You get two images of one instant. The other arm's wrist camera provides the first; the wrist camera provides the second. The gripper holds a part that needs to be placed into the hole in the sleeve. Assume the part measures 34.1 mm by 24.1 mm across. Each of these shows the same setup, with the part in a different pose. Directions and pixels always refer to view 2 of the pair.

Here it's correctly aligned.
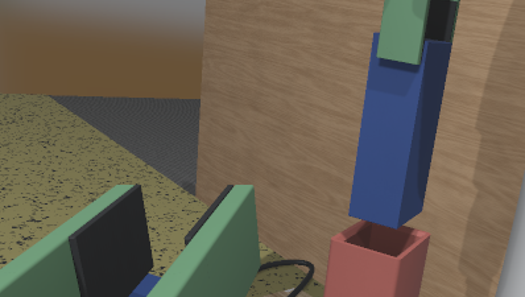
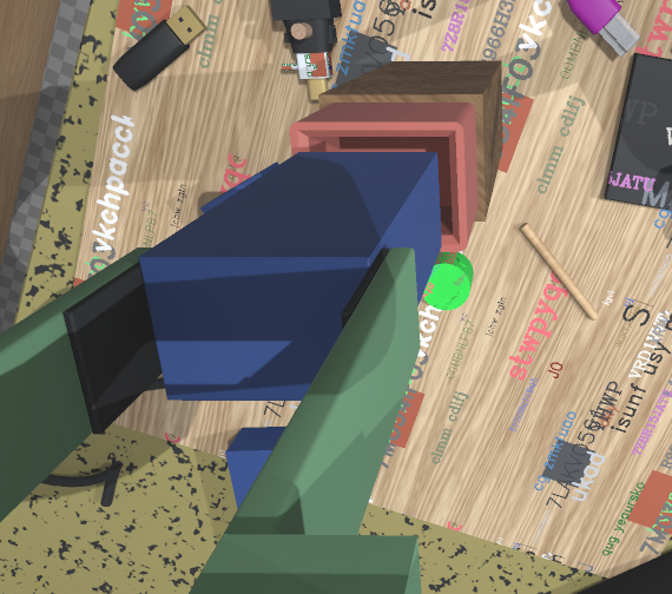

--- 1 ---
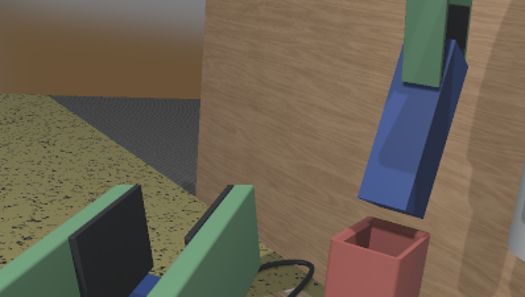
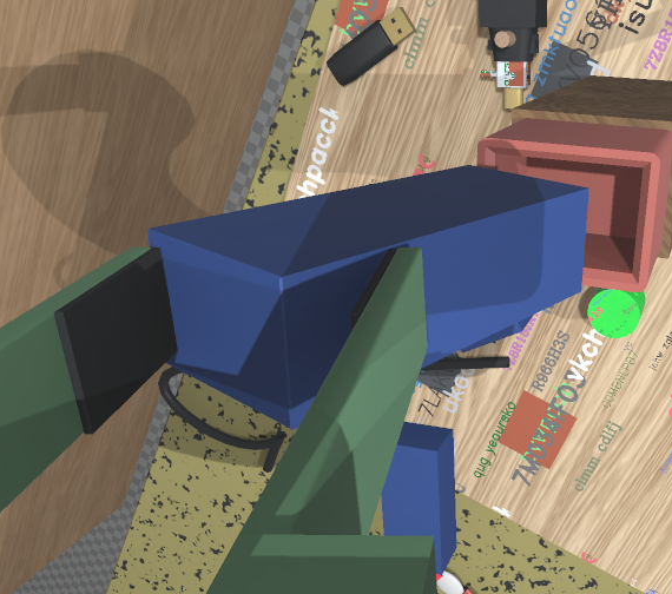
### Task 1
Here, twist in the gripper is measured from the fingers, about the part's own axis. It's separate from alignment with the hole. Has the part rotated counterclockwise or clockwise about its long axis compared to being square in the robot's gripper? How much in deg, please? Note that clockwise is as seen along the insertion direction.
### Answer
Clockwise, 3°

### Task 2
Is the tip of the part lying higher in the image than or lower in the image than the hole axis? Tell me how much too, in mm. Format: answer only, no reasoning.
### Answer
Higher, 0.1 mm

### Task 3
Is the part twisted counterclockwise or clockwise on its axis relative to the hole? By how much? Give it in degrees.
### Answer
0°

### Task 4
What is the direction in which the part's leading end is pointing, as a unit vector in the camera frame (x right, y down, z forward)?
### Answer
[0.59, -0.26, 0.76]
